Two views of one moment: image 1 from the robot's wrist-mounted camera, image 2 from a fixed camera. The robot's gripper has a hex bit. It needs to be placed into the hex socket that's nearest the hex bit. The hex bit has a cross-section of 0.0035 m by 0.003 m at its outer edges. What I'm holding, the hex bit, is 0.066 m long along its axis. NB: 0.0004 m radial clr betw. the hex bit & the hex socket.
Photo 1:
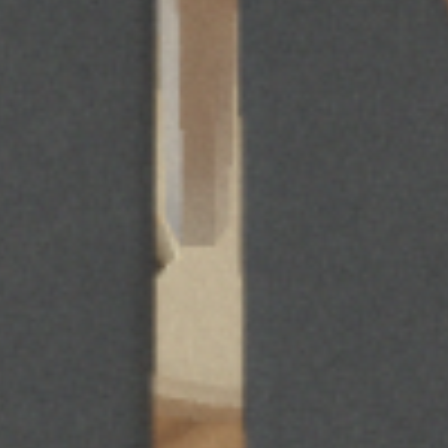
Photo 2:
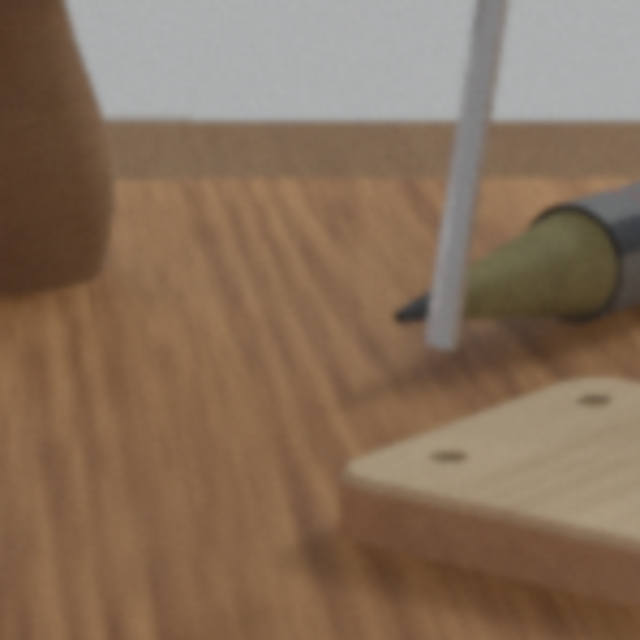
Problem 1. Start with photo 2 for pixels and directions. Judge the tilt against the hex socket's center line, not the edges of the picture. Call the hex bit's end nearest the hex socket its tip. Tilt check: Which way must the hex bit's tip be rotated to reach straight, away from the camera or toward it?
The tip must be rotated 9° away from the camera.
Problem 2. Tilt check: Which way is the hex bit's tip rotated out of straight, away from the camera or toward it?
The tip is rotated 9° toward the camera.
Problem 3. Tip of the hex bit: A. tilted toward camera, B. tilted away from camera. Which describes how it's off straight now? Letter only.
A
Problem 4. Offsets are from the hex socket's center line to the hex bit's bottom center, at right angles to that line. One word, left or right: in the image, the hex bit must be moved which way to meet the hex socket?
right
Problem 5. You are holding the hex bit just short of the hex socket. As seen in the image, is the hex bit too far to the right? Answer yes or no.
No
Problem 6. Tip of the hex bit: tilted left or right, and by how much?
Left by 7°
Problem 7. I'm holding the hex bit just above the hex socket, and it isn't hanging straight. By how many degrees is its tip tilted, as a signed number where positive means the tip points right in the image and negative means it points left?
-7°
